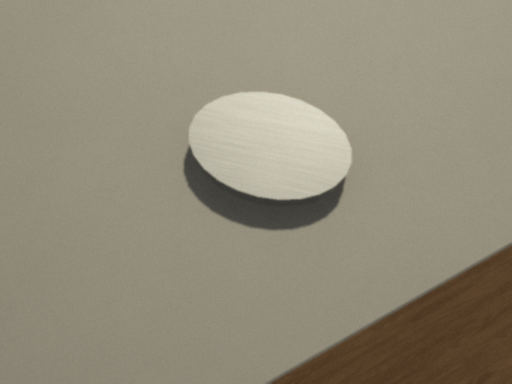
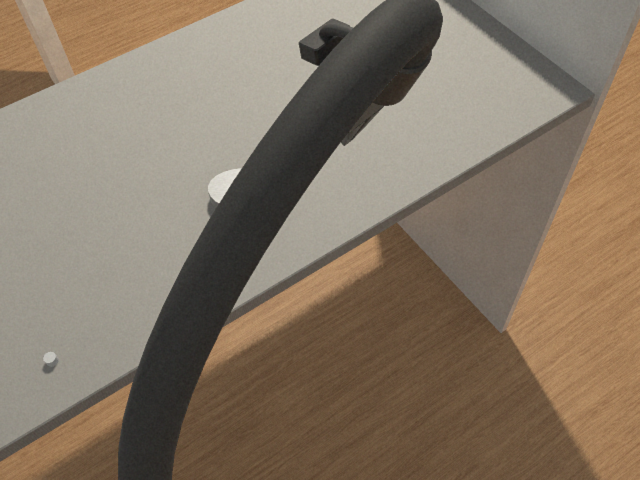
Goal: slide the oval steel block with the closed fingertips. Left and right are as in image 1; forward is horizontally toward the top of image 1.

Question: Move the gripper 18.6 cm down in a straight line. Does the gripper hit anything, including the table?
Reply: Yes
